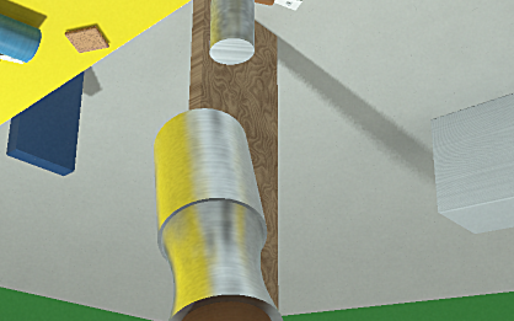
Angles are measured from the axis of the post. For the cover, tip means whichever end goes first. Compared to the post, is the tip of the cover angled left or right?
Left.
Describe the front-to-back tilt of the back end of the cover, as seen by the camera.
Leaning toward the camera
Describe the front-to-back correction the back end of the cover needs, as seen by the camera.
Leaning away from the camera
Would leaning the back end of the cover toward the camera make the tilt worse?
Yes
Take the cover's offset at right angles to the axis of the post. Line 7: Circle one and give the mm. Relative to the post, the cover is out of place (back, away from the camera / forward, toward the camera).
Forward, toward the camera, 2.4 mm
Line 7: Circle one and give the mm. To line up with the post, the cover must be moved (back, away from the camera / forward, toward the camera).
Back, away from the camera, 2.4 mm
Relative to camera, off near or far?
Near
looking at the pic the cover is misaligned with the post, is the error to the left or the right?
to the left
